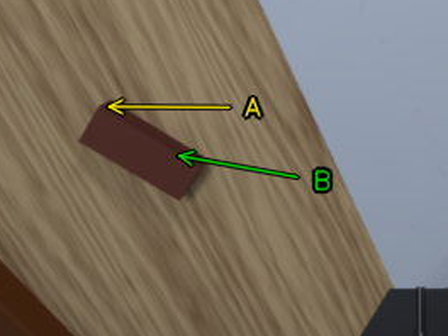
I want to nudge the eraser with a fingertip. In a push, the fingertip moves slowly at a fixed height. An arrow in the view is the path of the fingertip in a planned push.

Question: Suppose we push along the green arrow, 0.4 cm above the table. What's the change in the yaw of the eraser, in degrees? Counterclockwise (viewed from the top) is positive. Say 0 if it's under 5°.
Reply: 0
